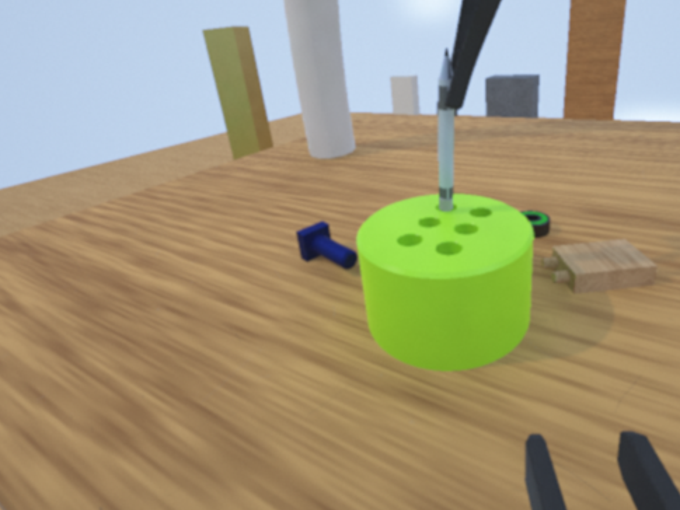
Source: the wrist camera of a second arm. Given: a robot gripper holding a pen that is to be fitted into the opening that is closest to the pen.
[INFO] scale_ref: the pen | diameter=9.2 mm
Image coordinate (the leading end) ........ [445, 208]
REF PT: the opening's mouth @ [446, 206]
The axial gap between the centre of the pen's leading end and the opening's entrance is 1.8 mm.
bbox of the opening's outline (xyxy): [435, 202, 457, 211]
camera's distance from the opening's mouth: 25.3 cm
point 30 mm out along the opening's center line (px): [444, 163]
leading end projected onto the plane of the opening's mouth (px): [446, 211]
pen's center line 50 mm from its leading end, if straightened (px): [442, 132]
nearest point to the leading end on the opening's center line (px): [446, 204]
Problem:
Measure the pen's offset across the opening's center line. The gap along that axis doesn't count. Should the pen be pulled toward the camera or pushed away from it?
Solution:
pushed
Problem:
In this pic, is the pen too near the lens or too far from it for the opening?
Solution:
Too near
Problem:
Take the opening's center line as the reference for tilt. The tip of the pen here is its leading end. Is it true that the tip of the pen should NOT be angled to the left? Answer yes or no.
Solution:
yes
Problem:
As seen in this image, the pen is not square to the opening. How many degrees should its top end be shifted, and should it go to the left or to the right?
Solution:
2.5 degrees, to the left
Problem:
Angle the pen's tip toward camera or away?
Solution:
toward
